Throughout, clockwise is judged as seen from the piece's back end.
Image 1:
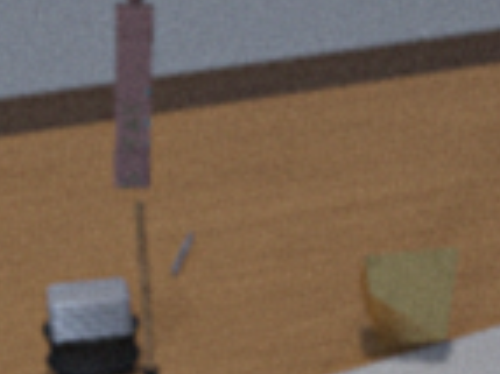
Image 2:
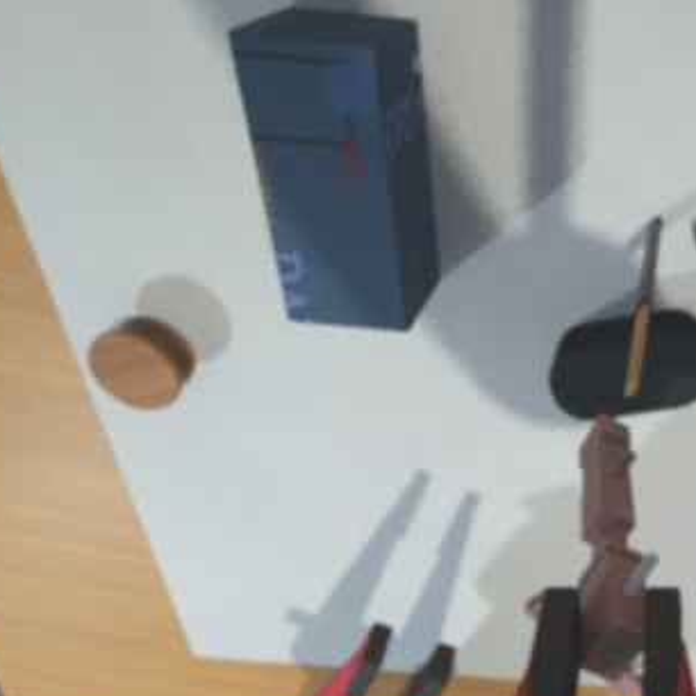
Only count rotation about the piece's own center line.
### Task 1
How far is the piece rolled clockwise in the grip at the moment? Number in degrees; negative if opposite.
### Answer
+31.7
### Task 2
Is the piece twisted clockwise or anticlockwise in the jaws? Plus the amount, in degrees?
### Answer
clockwise, 31.7°
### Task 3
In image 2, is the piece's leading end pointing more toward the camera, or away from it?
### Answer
away
